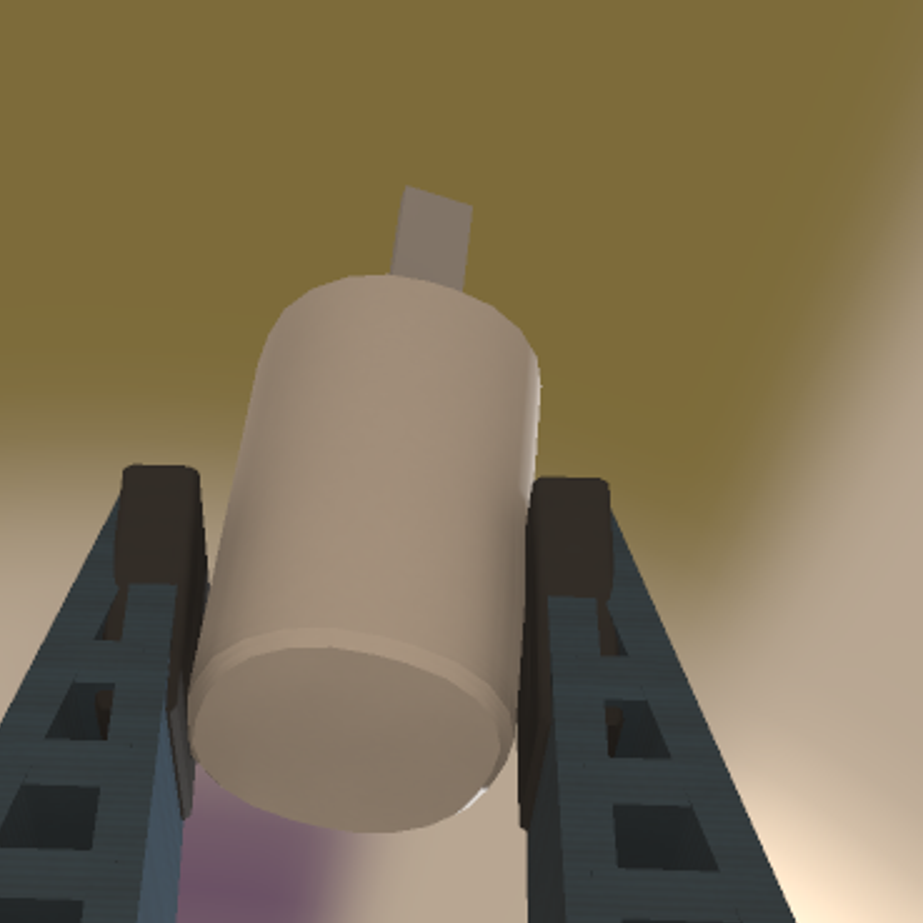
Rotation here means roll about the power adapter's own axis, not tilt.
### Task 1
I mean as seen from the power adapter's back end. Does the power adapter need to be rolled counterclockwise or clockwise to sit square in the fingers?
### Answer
counterclockwise
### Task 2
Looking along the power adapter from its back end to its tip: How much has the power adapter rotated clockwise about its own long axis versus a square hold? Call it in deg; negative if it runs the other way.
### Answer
15.8
